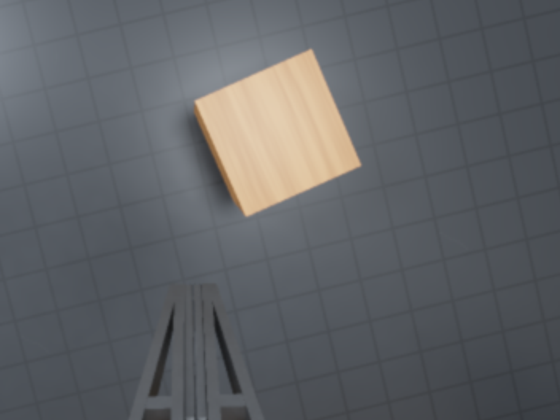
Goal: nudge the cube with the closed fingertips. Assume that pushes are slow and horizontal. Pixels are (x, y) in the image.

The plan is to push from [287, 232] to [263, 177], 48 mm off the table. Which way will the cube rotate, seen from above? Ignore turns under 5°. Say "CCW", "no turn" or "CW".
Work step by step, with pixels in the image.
In the image, it goes mostly up.
The center of mass is at [267, 135]. Projected to the push's height, it's at [274, 134].
The push's line passes left of the center of mass.
Pushing up, left of the center of mass, turns it clockwise.
Answer: CW
